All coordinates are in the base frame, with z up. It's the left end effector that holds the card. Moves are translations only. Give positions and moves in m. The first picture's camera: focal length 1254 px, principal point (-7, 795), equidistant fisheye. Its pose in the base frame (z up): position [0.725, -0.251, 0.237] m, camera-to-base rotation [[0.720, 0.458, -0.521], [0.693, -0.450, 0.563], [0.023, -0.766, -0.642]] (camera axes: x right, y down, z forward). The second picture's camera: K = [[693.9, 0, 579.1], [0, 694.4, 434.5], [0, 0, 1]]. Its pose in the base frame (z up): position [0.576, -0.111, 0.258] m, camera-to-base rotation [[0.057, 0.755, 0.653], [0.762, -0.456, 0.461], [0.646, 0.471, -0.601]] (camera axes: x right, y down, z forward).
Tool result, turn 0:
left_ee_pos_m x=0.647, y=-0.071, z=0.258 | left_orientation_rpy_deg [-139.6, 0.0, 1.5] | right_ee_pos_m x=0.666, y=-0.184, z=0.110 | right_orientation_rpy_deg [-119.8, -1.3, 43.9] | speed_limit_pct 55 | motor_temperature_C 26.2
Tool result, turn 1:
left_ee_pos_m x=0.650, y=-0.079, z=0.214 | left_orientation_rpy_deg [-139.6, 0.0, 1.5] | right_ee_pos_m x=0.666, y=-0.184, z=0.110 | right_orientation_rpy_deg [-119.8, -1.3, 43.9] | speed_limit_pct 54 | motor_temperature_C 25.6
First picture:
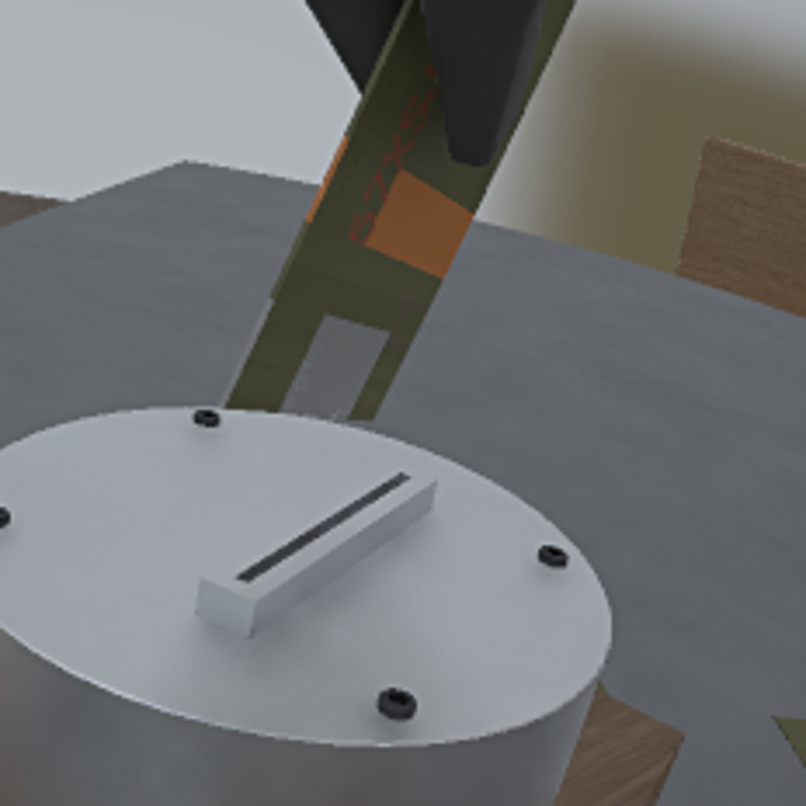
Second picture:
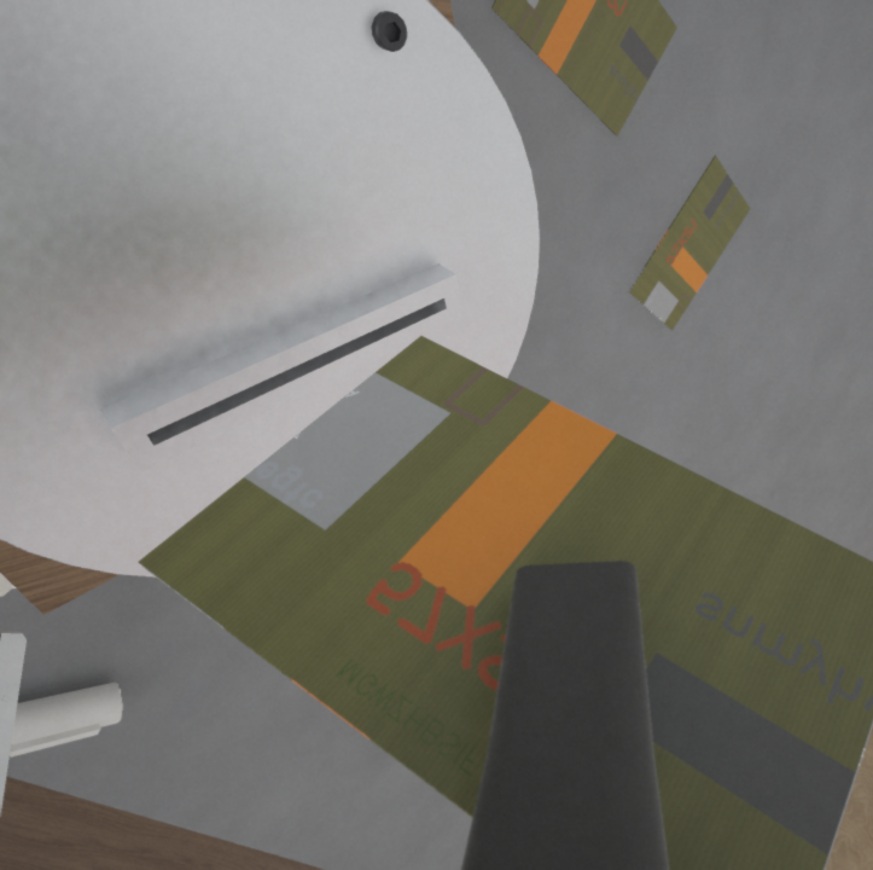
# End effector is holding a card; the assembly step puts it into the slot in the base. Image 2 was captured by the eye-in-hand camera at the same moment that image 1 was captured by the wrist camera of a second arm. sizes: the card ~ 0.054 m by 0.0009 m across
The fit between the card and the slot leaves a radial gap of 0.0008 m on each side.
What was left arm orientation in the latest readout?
[-139.6, 0.0, 1.5]

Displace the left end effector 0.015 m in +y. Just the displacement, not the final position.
x=0.000, y=0.015, z=0.000
